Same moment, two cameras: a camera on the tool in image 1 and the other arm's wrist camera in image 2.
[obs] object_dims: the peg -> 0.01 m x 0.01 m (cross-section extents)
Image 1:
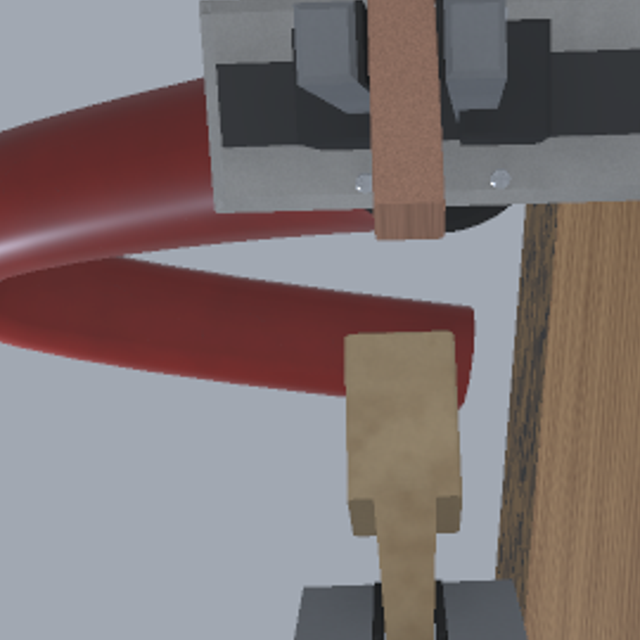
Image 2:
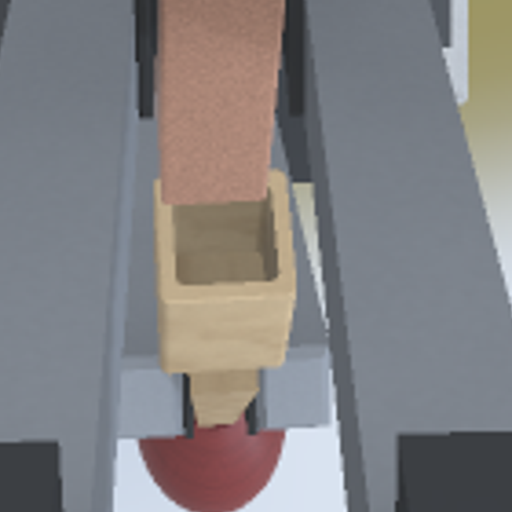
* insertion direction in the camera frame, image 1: [-0.04, -0.96, 0.27]
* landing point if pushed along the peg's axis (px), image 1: (395, 215)
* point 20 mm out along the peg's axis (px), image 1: (414, 352)
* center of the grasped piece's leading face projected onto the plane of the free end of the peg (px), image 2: (230, 136)
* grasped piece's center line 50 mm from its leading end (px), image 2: (212, 382)
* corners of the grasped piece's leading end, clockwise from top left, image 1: (344, 332), (454, 329), (451, 378), (350, 382)
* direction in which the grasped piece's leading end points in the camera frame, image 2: [0.03, -0.57, -0.82]

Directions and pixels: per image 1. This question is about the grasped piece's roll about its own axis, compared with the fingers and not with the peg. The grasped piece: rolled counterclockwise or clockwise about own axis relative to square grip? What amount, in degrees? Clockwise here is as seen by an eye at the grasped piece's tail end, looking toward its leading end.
0°
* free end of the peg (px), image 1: (409, 222)
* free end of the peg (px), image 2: (210, 155)
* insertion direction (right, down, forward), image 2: [0.02, -0.62, -0.78]

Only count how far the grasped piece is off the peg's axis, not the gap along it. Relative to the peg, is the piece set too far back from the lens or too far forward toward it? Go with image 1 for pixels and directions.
Too far forward toward the lens, 1.9 mm.

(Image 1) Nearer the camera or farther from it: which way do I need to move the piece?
Farther from it.
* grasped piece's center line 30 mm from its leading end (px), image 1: (407, 569)

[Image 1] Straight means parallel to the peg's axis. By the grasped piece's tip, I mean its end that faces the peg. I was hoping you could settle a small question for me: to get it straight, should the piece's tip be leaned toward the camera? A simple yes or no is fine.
Yes

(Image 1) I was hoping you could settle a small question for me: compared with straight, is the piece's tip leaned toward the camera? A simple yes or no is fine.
No

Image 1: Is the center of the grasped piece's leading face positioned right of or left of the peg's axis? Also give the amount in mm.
left, 2.0 mm

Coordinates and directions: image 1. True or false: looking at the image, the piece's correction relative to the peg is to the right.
True
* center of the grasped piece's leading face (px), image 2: (224, 234)
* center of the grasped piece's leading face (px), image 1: (400, 356)
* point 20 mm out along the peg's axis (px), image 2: (206, 245)
